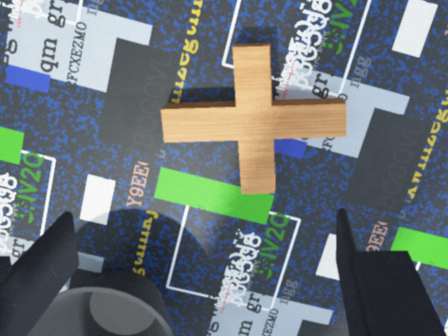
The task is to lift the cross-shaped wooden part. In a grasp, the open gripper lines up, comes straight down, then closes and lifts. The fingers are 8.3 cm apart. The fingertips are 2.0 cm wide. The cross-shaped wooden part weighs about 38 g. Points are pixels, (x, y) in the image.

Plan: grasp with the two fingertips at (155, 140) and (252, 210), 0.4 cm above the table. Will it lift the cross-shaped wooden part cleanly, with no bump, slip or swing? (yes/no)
no
